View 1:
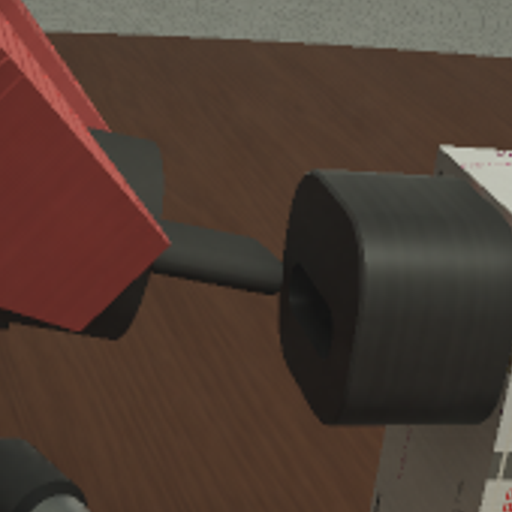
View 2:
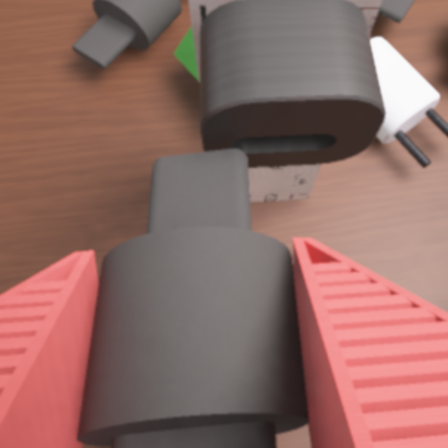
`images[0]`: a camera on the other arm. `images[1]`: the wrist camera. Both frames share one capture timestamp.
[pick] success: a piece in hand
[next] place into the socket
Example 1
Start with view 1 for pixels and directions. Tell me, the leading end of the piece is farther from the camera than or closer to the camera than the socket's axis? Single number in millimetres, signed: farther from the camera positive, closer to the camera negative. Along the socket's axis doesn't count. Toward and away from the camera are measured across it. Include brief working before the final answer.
View 1: tip at [265, 266], socket at [310, 309]
View 2: tip at [200, 159], socket at [284, 143]
Let g be the gap along the axis, d the offset away from view 1's camera, and s the offset downward in view 1
s ≈ -6.4 mm
In view 1 it looks 7.2 mm out along the axis: 0.95 g + 0.3 d = 7.2
In view 2 it looks -17.5 mm across the axis (right is positive): -0.96 d + 0.29 s = -17.5
Solving: g = 2.4 mm, d = 16.3 mm
Final answer: 16.3

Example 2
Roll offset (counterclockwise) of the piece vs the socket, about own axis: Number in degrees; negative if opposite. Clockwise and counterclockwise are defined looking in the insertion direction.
8

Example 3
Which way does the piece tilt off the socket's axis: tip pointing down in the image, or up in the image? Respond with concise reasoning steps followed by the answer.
Tip at [265, 266]
10 mm back along its center line: [205, 254]
If it were straight, that would be at [203, 265]
The difference has a component of 10.6 px up in the image
At about 6.46 px/mm, that's 10.6 / 6.46 = 1.6 mm
Its rear end leans asin(1.6 / 10) = 9° that way, so its tip points down in the image
Final answer: down

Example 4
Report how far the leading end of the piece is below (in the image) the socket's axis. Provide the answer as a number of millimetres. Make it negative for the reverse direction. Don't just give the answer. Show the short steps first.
Tip at [265, 266], socket at [310, 309]
Gap along the axis ≈ 2.3 mm
Pushed straight in, it lands at [279, 267]
Its miss has a component of 41.9 px up in the image
Scale that way ≈ 6.59 px/mm
Offset = 41.9 / 6.59 = 6.4 mm
Final answer: -6.4

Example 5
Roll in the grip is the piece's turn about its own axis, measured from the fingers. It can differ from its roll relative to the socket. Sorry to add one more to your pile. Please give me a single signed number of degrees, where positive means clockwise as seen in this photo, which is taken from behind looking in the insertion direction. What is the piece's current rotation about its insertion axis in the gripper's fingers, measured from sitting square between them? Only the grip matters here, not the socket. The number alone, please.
-8

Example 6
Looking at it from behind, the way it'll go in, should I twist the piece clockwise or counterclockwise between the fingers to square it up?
clockwise

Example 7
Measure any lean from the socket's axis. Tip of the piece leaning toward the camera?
No

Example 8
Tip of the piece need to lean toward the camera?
Yes
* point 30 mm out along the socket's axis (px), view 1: [106, 306]
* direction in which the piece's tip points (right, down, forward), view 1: [0.90, 0.15, 0.40]
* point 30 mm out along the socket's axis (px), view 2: [298, 296]
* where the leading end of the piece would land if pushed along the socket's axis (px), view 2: [200, 149]
